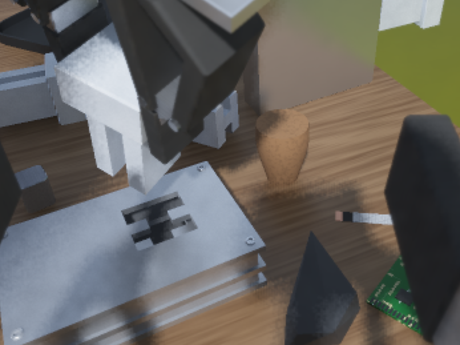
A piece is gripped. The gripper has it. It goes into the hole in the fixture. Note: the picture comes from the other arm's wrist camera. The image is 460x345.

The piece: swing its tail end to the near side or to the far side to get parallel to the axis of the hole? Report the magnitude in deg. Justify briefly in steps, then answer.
If it were straight, the piece would be seen about 53° from end-on
It's seen about 38° from end-on
Its tail end leans 53 - 38 = 15° to the near side, so its leading end points to the far side
Answer: Far side, 15 degrees
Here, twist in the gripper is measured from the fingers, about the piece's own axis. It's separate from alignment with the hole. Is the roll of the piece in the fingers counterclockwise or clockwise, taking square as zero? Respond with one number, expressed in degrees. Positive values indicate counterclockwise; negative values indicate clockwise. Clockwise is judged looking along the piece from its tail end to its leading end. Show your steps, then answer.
Across its leading end, its midline runs from (116, 148) to (163, 174)
Square in the fingers, that would run from (120, 145) to (160, 177)
So it's rolled about 10° counterclockwise
Answer: 10
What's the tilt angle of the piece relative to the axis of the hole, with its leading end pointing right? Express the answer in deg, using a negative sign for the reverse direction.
-4
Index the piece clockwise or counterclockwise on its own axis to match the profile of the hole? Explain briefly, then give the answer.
Across its leading end, its midline runs from (116, 148) to (163, 174)
Matched to the hole, that would run from (130, 140) to (149, 183)
So it's rolled about 34° counterclockwise
Answer: Clockwise
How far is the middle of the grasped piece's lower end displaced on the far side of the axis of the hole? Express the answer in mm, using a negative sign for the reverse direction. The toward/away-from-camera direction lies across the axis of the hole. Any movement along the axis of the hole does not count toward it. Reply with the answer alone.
14.3
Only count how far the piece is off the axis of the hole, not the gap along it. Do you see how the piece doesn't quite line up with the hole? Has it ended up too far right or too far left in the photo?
It's ended up too far left.
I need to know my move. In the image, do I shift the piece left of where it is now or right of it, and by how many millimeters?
Right of it, 3.2 mm
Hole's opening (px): (158, 219)
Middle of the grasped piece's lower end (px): (139, 161)
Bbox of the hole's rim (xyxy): [121, 193, 197, 248]
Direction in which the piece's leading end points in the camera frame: [-0.09, 0.63, 0.77]
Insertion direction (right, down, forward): [0.05, 0.80, 0.60]
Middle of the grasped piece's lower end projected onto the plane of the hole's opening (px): (148, 202)
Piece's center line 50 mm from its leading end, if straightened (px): (120, 73)
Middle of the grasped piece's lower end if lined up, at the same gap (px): (150, 177)
